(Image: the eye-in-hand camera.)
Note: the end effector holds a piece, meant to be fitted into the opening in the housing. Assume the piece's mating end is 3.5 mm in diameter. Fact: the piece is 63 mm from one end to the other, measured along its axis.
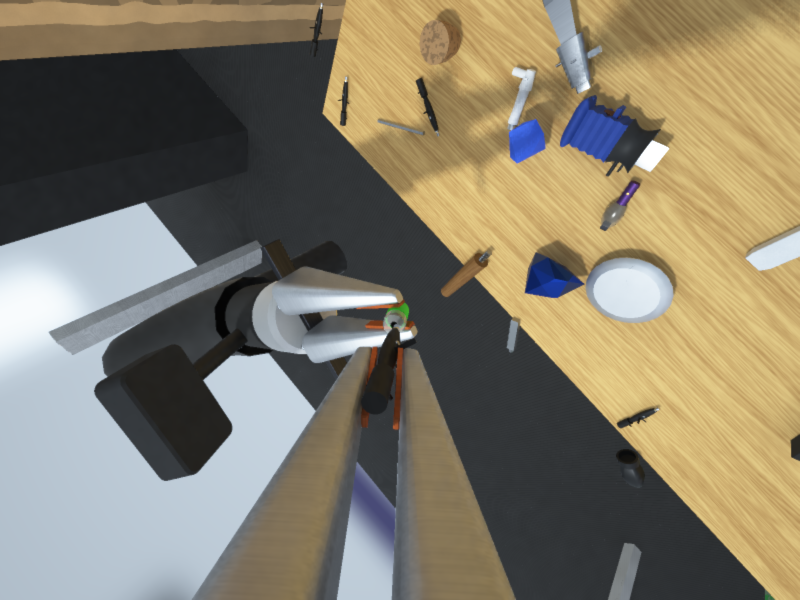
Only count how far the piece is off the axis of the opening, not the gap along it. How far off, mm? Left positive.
-1.8 mm
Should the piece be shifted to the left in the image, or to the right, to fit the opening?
It should be shifted to the left.
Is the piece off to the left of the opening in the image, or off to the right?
It's off to the right.
